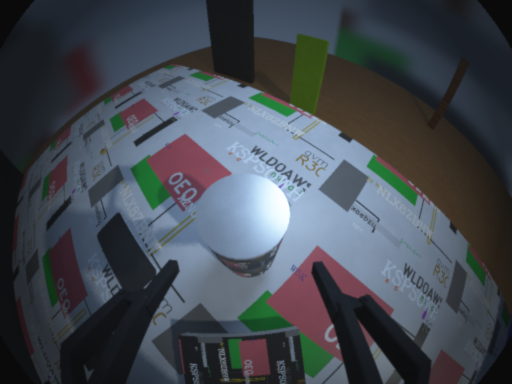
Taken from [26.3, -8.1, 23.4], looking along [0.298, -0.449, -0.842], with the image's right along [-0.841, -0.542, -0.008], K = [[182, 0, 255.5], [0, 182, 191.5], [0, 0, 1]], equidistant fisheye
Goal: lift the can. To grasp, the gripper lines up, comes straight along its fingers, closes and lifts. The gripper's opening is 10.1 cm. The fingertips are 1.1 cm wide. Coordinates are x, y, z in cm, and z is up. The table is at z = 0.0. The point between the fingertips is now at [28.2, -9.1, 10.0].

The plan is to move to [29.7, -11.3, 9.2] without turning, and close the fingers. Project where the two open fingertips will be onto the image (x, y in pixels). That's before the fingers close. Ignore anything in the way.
[185, 237] and [304, 237]

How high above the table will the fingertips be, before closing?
9.2 cm

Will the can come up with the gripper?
Yes.

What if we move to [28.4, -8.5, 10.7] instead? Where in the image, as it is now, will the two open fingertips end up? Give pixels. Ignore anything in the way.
[168, 268] and [308, 272]

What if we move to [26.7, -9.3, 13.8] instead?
[171, 266] and [352, 263]
